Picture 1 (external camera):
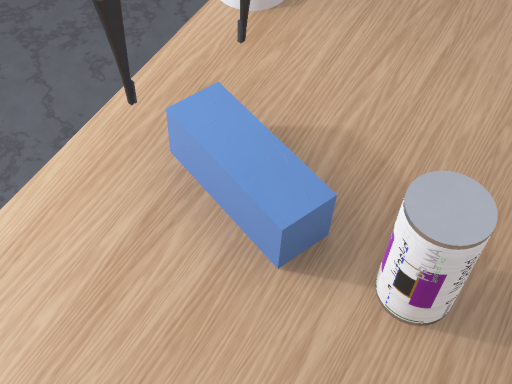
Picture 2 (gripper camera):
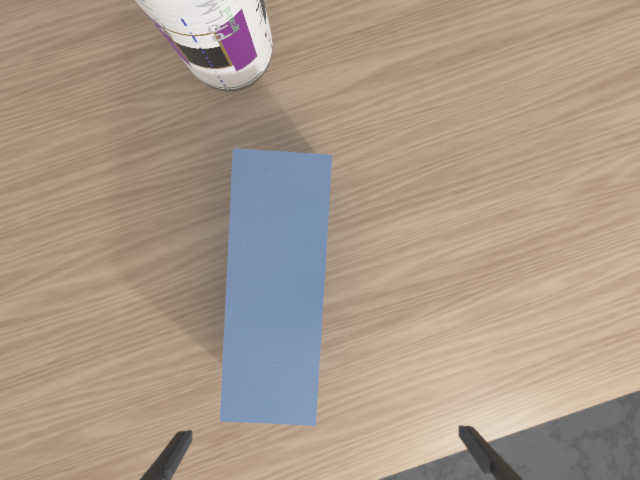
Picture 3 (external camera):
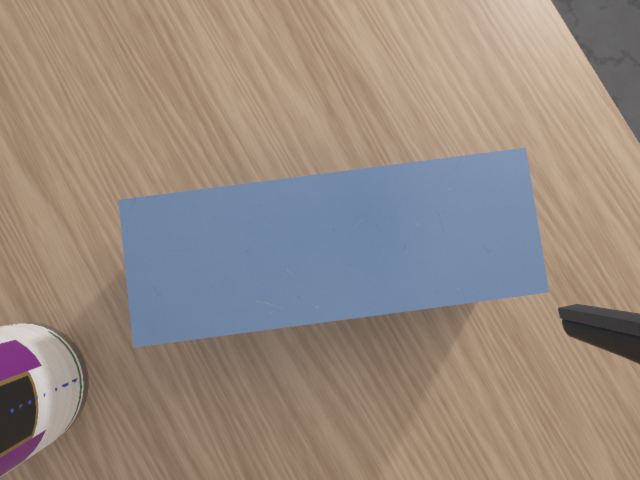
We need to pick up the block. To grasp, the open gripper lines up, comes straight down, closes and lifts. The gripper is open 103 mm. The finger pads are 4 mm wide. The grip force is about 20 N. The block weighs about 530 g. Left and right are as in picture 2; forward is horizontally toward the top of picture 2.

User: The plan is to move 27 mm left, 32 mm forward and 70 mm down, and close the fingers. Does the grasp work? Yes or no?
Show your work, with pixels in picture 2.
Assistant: Open fingertips: (185, 309) and (363, 307)
Their height above the table: 69 mm
Way in: clear.
Between the pads: nothing. They close 9 mm short of it.
Answer: No

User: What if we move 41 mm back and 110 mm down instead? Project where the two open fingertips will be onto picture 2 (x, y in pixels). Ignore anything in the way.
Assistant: (246, 398) and (393, 396)

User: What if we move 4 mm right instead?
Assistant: (203, 434) and (468, 430)

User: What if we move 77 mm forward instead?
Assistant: (189, 235) and (461, 234)

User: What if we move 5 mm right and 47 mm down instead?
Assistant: (232, 380) and (430, 377)

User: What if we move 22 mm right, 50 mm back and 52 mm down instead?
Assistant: (267, 467) and (456, 463)

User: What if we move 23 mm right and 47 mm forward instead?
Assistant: (252, 314) and (519, 311)

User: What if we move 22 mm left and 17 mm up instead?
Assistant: (110, 466) and (415, 460)
